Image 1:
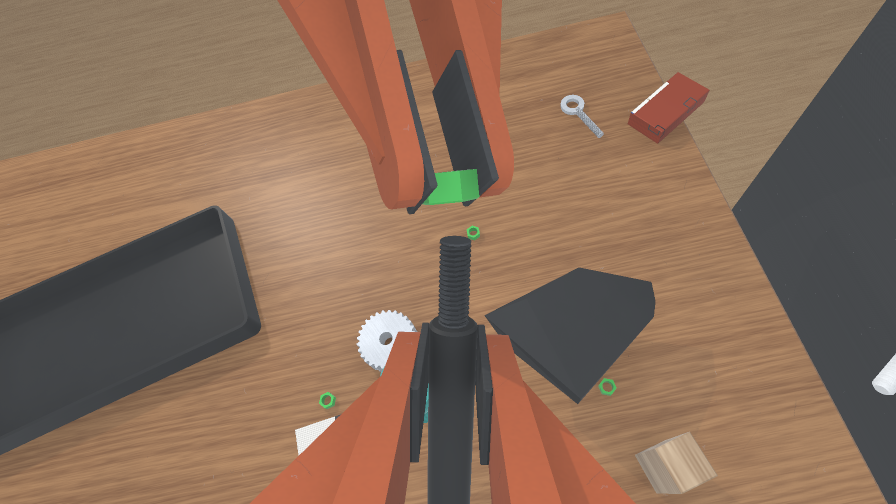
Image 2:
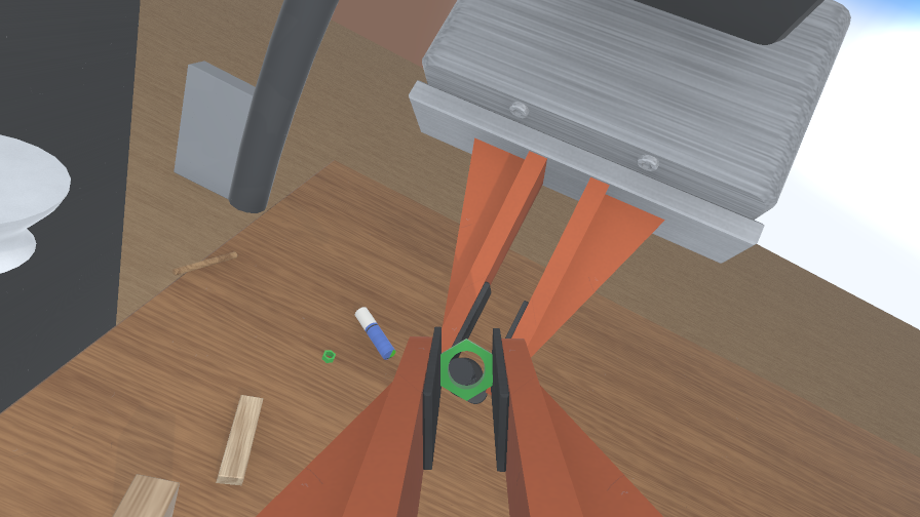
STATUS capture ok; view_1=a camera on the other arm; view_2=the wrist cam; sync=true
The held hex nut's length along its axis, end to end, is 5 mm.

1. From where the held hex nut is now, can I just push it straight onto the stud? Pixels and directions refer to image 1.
Not yet. Swing the held hex nut's back end 7 degrees to the right and 8 degrees toward the viewer, pivoting on its leading end. Move the held hex nut 2 mm to the right and 1 mm away from the viewer. Then push it straight on.
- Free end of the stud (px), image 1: [455, 239]
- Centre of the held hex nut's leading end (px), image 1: [447, 201]
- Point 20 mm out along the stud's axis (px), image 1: [458, 126]
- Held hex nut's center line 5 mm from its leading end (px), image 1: [445, 172]
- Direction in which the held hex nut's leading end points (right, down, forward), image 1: [0.10, 0.98, 0.17]
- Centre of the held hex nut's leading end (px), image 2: [466, 367]
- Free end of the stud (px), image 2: [459, 371]
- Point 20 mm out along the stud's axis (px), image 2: [451, 362]
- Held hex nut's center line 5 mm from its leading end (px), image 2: [466, 370]
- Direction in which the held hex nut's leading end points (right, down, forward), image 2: [0.01, 0.12, 0.99]
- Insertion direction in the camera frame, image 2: [0.06, 0.30, 0.95]
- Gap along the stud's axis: 7 mm
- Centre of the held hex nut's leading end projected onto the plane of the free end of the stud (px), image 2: [468, 370]
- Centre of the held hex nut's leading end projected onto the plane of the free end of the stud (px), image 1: [447, 241]
